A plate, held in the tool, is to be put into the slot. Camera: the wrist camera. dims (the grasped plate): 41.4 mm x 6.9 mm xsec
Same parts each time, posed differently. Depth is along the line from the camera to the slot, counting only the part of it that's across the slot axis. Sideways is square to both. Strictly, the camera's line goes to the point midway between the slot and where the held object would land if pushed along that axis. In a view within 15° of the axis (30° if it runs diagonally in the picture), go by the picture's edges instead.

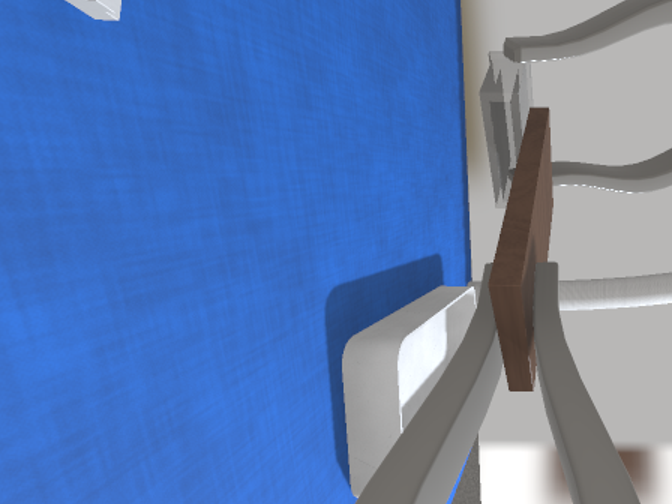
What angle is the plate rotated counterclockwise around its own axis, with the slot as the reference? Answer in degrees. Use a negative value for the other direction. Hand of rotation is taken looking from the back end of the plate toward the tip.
0

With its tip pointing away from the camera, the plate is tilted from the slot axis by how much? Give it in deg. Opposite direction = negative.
-2

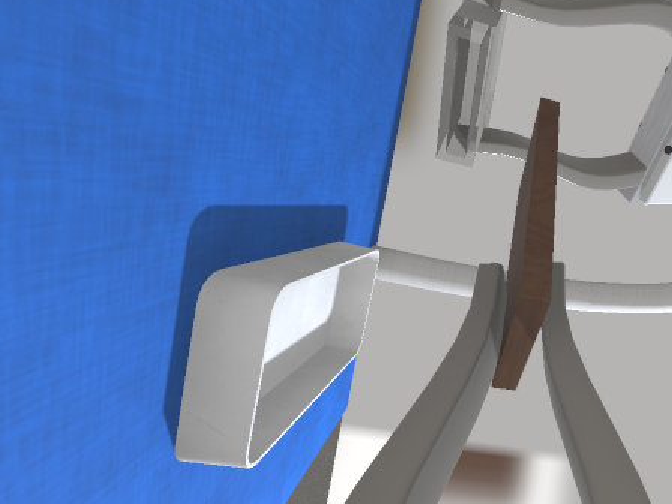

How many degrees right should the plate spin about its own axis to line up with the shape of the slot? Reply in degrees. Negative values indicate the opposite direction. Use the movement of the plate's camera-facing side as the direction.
1

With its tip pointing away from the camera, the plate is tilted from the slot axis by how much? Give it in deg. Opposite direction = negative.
-5

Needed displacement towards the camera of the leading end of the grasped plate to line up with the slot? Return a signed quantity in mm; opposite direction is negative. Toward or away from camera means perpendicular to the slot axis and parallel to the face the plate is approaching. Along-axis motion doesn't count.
7

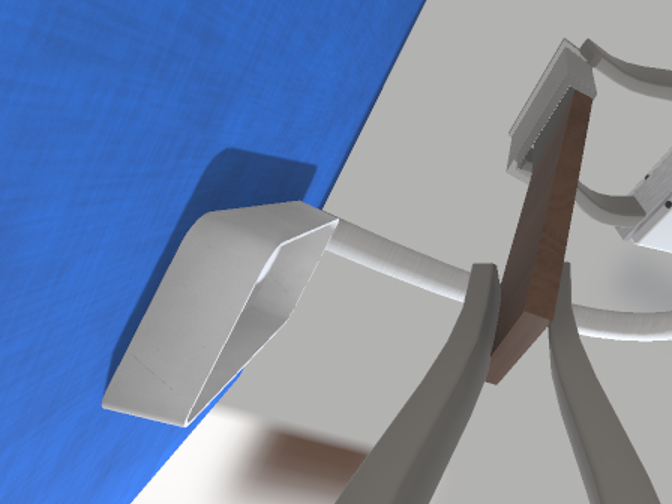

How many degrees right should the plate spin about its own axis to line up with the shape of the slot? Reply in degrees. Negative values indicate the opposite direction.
8

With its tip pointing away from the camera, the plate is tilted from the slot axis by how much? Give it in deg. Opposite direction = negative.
-11

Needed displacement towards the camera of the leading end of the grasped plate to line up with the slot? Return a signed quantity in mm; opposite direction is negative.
-5

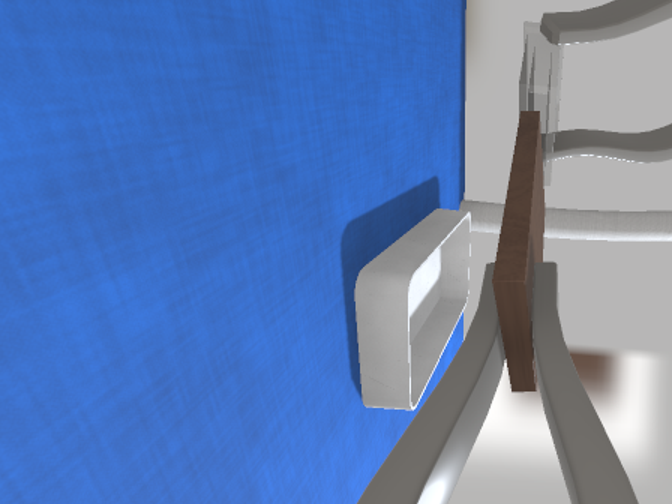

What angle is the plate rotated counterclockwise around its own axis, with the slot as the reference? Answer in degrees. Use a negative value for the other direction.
5

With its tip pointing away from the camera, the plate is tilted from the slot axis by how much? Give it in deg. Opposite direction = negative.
13

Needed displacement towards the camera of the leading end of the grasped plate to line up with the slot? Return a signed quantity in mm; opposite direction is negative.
0
